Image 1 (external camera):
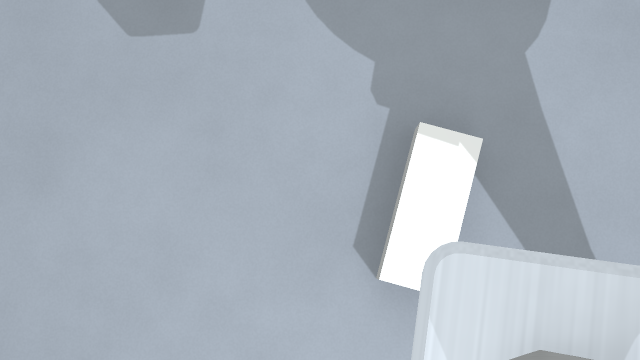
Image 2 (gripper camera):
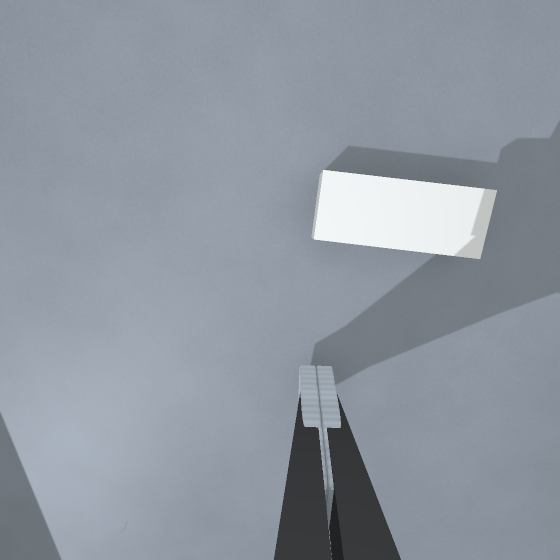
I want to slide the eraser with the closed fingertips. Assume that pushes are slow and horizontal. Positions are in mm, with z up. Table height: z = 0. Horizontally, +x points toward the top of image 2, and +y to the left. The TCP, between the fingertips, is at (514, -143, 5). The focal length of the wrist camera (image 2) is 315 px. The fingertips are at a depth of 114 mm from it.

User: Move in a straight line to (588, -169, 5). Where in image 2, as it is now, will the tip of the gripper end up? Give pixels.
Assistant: (403, 165)

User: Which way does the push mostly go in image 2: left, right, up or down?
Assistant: up

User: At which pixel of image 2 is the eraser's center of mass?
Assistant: (397, 215)

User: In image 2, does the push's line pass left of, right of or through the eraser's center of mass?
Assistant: Left of it

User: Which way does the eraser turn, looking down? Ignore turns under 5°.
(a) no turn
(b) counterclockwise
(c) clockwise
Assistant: c
